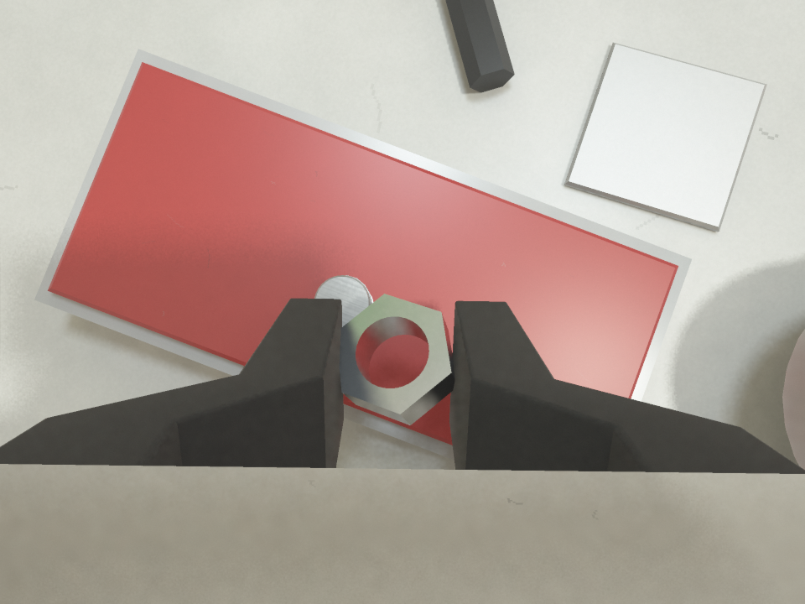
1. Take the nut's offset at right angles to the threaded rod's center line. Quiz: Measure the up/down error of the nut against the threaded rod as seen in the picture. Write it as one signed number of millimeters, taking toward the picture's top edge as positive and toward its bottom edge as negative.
-10.7 mm
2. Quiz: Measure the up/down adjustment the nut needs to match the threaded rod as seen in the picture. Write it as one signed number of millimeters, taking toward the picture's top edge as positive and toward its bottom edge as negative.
+10.7 mm
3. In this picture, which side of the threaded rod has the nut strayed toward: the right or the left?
It has strayed toward the right.
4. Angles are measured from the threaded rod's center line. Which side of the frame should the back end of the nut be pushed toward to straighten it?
Right
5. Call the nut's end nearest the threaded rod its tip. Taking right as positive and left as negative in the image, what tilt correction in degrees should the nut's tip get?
-11°
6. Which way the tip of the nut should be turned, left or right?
It should be turned to the left.
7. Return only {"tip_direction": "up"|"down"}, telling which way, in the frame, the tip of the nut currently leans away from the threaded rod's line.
{"tip_direction": "down"}
